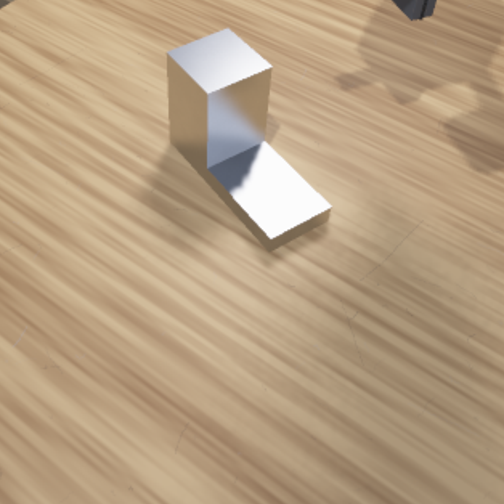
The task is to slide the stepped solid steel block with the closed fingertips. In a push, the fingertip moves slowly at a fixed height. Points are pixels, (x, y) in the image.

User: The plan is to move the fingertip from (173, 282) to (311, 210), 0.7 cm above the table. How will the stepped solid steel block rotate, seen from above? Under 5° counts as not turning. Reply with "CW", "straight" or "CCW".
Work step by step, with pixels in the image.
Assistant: In the image, it goes mostly right.
The center of mass is at (227, 124). Projected to the push's height, it's at (226, 150).
The push's line passes below the center of mass.
Pushing right, below the center of mass, turns it counterclockwise.
Answer: CCW
